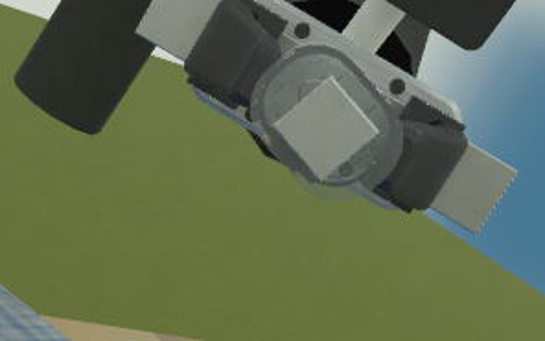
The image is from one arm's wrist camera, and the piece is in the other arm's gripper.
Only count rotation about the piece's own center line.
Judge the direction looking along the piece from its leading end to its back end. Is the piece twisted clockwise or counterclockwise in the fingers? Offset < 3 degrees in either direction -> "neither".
clockwise
